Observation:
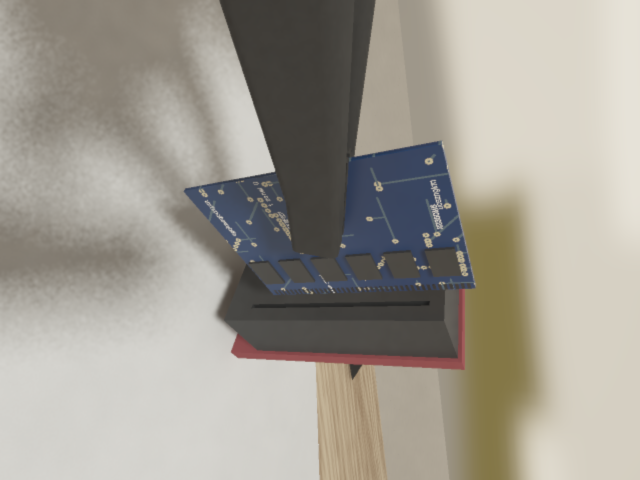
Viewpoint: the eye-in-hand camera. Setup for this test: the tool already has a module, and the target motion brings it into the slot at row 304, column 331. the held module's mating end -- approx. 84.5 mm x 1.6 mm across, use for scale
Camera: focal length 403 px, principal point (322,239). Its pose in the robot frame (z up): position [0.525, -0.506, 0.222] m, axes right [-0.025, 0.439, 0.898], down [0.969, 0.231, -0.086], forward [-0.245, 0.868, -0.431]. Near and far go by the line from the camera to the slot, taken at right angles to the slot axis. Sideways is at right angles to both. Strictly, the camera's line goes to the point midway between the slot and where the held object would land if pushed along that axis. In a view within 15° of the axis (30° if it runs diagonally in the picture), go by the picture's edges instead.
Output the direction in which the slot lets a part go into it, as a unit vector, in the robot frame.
[0.43, 0.90, 0.00]

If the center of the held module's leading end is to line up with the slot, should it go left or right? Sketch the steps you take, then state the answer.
Leading end at (363,290), slot at (331,304)
Gap along the axis ≈ 10.7 mm
Pushed straight in, it lands at (371,304)
Its miss has a component of 33.9 px right
Scale that way ≈ 2.33 px/mm
Offset = 33.9 / 2.33 = 14.5 mm
Final answer: left

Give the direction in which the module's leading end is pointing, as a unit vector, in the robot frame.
[0.43, 0.90, 0.00]

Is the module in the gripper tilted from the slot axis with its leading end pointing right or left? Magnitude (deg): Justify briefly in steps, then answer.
Leading end at (363,290)
20 mm back along its center line: (346,261)
If it were straight, that would be at (346,261)
The difference has a component of 0.0 px right
At about 2.72 px/mm, that's 0.0 / 2.72 = 0.0 mm
Its tail end leans asin(0.0 / 20) = 0° that way
Final answer: 0 degrees

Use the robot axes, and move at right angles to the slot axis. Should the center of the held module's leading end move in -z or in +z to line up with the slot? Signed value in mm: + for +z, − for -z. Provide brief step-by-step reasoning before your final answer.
Move right ≈ -14.5 mm, along [-0.56, 0.27, 0.79]
Move away from the camera ≈ 11.6 mm, along [-0.71, 0.34, -0.62]
z: -14.5 × 0.79 + 11.6 × -0.62 = -18.6 mm
Final answer: -18.6

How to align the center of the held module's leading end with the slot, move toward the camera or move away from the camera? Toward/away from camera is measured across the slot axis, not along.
away

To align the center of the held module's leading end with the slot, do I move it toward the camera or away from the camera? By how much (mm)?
11.6 mm away

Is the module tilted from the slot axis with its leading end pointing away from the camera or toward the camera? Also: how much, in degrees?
0 degrees

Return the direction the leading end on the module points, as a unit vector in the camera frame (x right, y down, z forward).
[0.39, 0.63, 0.68]

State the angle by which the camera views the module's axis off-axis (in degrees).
38

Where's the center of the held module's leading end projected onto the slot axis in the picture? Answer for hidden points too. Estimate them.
(322,291)

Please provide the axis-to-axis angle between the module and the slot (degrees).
0
